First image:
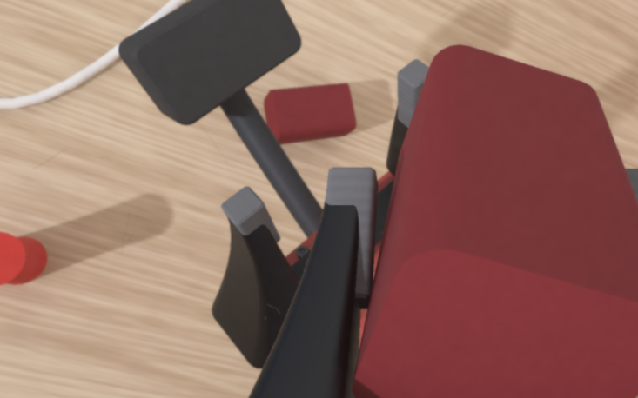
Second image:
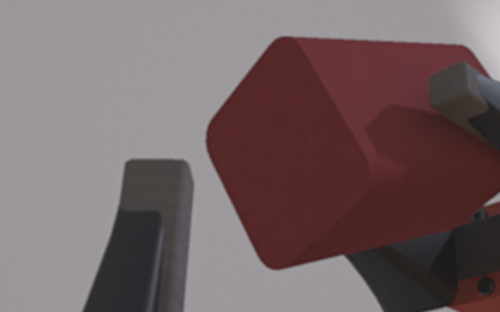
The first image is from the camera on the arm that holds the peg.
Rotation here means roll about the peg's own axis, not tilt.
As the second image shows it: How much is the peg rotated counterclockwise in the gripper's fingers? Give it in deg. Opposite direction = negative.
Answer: 17

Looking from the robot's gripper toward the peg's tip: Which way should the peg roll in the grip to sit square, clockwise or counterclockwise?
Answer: Counterclockwise
